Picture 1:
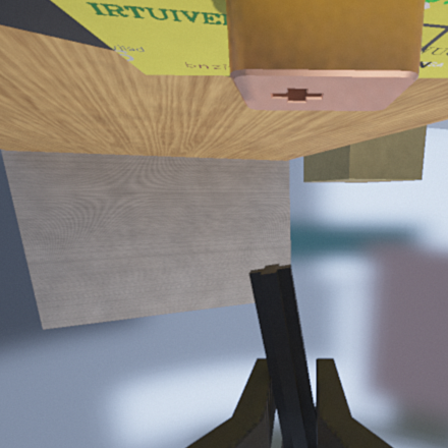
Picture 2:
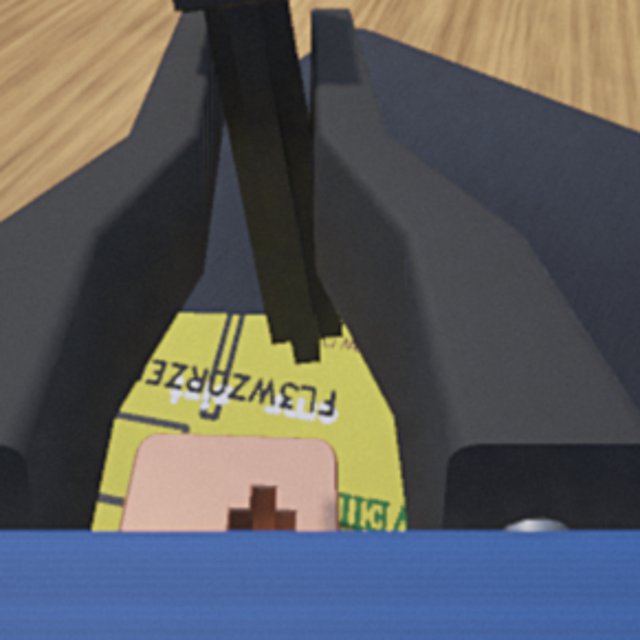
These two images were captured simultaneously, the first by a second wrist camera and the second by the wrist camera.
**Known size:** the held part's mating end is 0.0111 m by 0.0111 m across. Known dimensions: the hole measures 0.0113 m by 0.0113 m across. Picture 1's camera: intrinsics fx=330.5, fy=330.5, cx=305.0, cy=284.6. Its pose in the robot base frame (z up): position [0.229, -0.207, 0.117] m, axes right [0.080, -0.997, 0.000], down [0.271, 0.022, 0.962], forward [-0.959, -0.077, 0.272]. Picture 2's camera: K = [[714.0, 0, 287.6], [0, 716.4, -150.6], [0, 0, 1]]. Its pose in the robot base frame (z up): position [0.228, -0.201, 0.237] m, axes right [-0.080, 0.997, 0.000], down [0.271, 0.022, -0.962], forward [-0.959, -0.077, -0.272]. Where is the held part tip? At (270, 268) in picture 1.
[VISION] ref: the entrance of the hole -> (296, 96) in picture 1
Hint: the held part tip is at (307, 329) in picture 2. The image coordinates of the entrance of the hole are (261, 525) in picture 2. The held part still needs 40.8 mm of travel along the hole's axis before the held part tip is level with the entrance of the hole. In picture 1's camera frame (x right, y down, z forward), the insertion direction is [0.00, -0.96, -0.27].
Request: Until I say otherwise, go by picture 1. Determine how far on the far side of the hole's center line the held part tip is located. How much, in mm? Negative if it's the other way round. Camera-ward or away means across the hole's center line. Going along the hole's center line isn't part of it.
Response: 1.6

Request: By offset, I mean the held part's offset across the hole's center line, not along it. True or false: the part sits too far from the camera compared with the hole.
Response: True

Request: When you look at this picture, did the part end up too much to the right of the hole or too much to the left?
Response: left

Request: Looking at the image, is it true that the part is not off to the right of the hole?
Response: Yes

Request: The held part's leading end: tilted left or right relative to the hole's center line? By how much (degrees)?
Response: 9 degrees left

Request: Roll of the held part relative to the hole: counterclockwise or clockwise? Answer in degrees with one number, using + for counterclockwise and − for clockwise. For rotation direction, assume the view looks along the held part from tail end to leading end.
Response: 2
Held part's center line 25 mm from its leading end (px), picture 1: (285, 353)
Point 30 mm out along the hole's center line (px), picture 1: (297, 228)
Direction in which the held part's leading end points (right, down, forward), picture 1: [-0.15, -0.95, -0.26]
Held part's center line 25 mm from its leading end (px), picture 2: (282, 195)
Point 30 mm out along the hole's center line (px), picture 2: (259, 389)
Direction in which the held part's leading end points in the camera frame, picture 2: [0.15, 0.95, 0.27]
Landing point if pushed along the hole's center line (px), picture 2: (305, 517)
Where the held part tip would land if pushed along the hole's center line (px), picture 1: (265, 97)

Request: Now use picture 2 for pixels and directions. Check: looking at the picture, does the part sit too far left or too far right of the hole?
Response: Too far right

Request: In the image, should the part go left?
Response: Yes

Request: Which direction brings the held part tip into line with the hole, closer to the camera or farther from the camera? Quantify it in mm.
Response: 1.0 mm closer

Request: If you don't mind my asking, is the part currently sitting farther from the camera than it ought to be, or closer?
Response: farther
